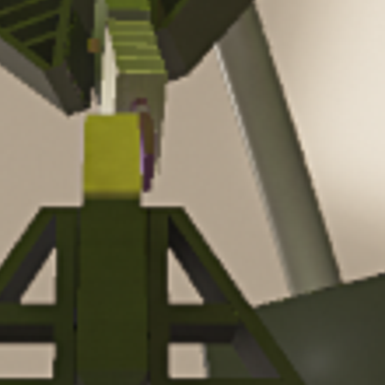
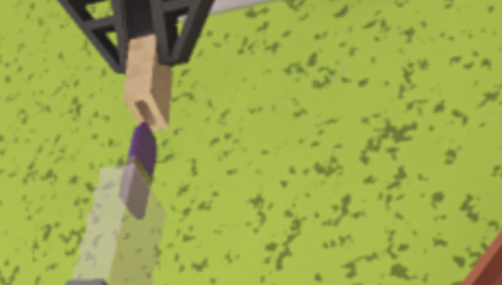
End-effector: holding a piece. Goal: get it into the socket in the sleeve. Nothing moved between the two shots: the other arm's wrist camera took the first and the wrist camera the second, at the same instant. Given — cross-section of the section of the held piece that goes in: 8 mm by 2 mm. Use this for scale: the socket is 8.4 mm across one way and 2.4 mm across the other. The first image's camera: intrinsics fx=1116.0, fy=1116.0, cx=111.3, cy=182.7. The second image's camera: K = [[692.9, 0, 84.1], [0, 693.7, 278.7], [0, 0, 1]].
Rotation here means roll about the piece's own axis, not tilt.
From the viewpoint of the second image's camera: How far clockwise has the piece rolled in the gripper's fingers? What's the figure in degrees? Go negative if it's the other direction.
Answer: -27
